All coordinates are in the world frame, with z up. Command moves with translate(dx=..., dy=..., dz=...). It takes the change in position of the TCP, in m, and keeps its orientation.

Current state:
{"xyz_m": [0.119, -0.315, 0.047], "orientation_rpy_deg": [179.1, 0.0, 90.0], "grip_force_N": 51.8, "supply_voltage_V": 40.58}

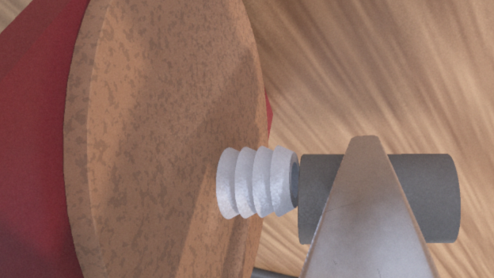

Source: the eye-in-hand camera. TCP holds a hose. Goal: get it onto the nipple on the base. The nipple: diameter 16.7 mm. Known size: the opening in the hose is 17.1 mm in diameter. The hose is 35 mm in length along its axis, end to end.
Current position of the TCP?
[0.119, -0.315, 0.047]
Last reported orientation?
[179.1, 0.0, 90.0]
